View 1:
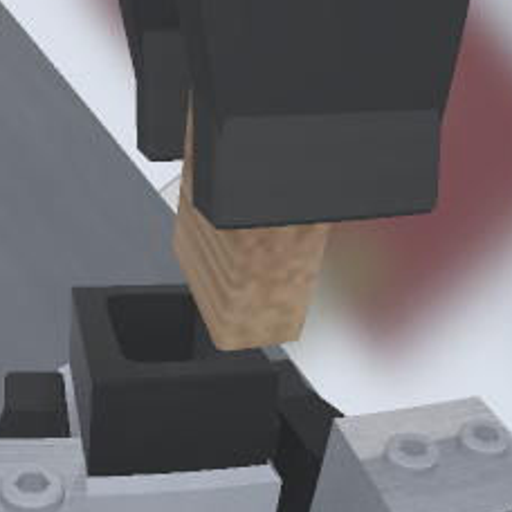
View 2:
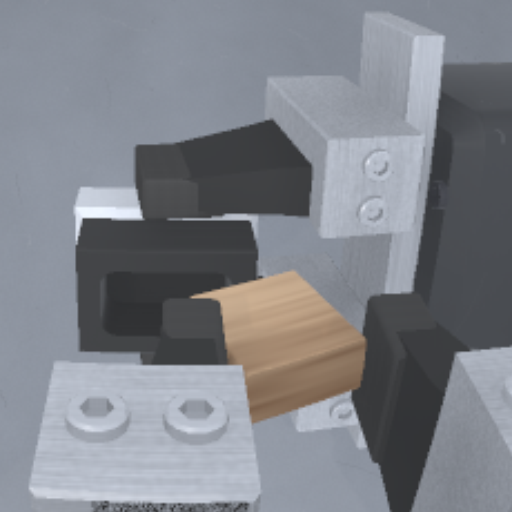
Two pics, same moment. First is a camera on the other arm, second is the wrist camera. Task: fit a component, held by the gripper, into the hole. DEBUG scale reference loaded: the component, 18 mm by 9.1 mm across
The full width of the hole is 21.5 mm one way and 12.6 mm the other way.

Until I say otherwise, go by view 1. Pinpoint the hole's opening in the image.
(163, 323)
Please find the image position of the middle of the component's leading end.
(232, 291)
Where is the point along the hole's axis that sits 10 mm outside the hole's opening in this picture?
(167, 245)
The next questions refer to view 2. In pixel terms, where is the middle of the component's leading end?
(243, 307)
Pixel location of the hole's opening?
(165, 305)
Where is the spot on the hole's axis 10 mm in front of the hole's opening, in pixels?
(166, 339)
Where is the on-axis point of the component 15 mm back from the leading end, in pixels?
(288, 360)
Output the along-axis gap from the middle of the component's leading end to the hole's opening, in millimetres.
8.3
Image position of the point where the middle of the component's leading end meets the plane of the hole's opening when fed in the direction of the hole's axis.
(238, 280)
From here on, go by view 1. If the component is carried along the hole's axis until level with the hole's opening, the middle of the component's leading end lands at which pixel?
(226, 362)
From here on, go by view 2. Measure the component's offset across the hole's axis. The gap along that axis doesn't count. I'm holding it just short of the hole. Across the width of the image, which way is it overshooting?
To the right.
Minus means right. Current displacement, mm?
-12.2 mm
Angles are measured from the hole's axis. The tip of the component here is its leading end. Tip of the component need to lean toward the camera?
No
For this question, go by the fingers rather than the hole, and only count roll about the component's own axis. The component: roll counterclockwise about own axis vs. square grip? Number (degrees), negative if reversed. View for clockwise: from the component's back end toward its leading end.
5
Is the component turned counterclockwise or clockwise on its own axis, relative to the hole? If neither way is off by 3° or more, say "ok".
Counterclockwise
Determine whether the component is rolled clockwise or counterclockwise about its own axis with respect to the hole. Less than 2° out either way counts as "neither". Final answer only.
Counterclockwise
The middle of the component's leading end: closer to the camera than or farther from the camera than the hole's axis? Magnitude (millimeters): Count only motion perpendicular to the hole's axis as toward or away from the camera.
3.4 mm closer
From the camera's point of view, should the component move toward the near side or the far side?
Toward the far side.
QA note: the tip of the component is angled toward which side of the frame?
Left
